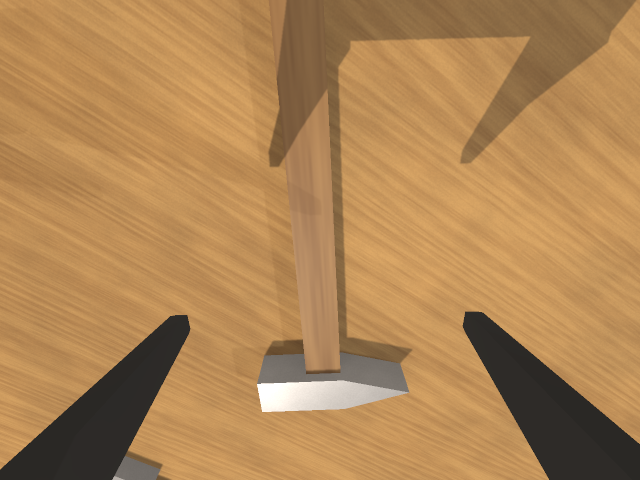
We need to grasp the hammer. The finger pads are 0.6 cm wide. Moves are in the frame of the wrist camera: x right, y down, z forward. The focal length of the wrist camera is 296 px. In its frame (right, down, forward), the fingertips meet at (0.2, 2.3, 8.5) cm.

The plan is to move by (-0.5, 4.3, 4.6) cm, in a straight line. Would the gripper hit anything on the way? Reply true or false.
false

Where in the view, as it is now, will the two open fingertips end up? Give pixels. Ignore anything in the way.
(223, 390) and (400, 388)

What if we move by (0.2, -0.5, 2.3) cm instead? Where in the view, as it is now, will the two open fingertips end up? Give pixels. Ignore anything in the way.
(221, 292) and (437, 289)

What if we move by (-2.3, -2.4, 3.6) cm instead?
(173, 240) and (365, 237)

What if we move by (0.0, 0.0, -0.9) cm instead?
(174, 331) and (480, 327)
